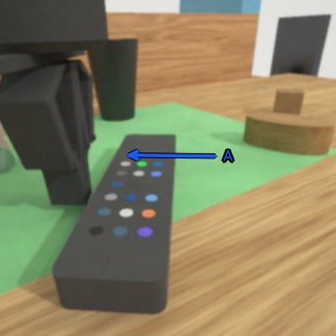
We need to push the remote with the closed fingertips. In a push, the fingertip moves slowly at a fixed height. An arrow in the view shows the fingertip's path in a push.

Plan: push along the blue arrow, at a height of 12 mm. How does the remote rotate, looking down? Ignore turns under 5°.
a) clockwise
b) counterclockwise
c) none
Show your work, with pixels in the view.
The push goes from (214, 156) to (129, 155).
In the view, it goes mostly left.
The center of mass is at (138, 188).
The push's line passes above the center of mass.
Pushing left, above the center of mass, turns it counterclockwise.
Answer: b
